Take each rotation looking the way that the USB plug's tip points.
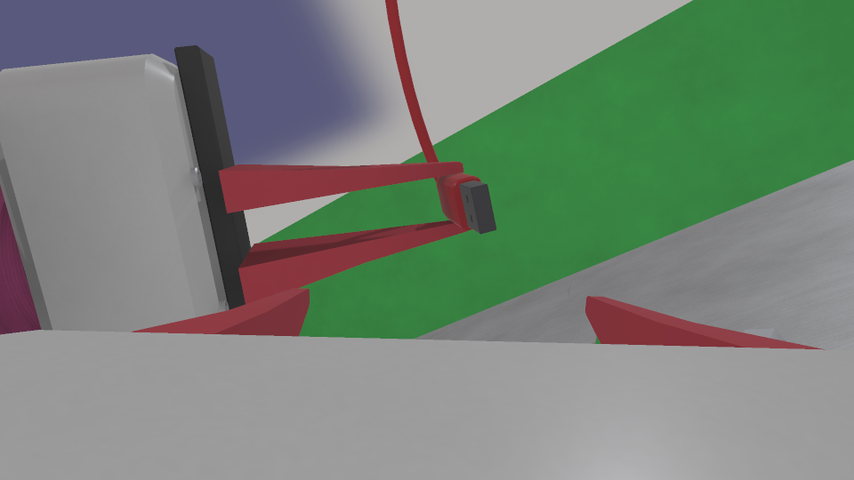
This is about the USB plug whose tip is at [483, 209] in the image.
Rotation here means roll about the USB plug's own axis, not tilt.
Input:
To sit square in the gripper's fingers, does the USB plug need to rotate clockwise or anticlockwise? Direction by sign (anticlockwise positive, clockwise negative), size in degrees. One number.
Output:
5
